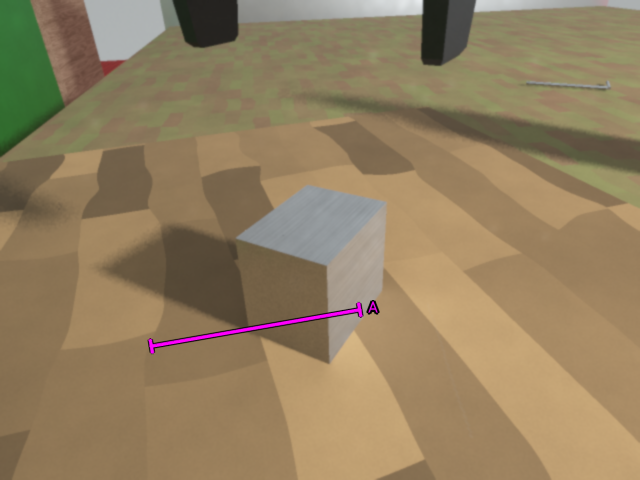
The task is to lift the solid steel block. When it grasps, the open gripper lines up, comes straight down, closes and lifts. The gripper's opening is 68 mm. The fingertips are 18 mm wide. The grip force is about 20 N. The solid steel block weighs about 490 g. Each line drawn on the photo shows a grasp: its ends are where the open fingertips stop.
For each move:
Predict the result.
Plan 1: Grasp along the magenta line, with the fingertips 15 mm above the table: A finger hits the solid steel block on the way in.
